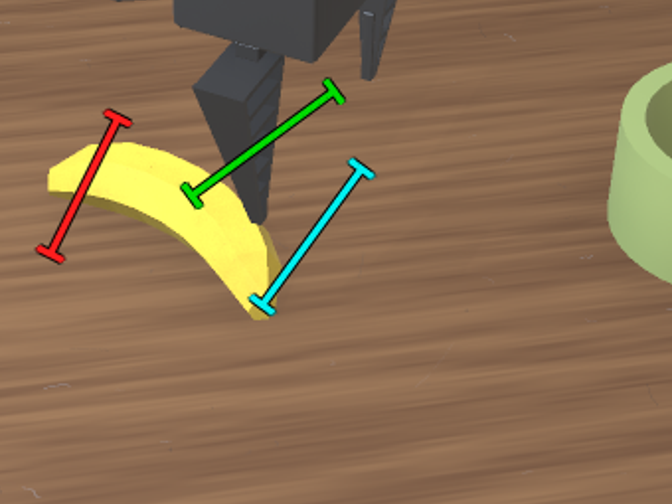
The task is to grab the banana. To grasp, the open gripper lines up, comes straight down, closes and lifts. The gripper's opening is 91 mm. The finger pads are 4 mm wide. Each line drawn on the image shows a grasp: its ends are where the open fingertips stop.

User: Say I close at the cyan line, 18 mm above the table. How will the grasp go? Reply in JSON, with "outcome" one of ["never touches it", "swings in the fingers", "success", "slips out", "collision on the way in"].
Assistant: {"outcome": "never touches it"}
